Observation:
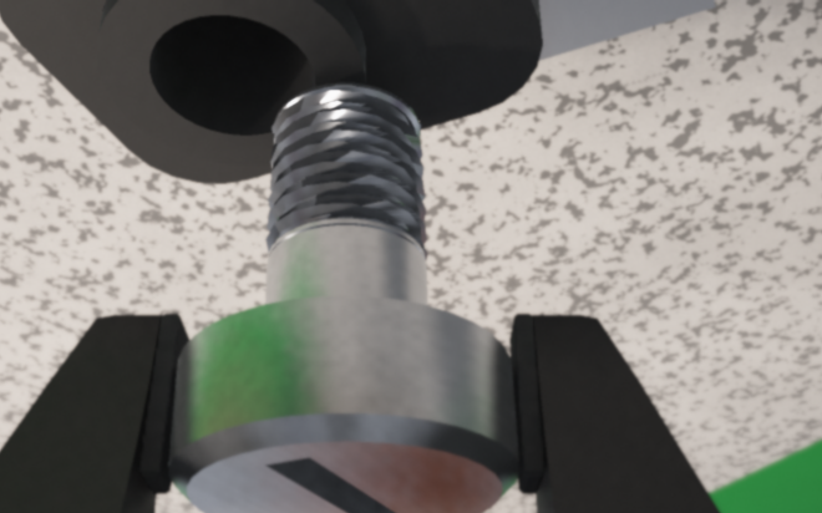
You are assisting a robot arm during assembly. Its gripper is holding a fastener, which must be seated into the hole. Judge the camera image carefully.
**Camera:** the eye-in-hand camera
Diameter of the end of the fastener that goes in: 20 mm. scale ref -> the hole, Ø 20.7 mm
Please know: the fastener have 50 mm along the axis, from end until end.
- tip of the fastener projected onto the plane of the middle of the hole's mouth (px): (348, 117)
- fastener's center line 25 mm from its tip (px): (346, 296)
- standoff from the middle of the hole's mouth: 2.2 mm
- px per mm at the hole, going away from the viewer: 5.7
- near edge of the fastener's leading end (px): (355, 82)
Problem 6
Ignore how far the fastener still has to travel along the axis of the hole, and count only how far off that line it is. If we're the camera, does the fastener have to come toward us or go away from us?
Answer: toward us
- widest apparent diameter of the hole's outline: 168 px
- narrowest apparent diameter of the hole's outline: 117 px
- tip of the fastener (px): (347, 130)
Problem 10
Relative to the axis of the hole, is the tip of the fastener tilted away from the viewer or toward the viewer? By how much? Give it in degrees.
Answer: 2° toward
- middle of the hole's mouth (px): (233, 79)
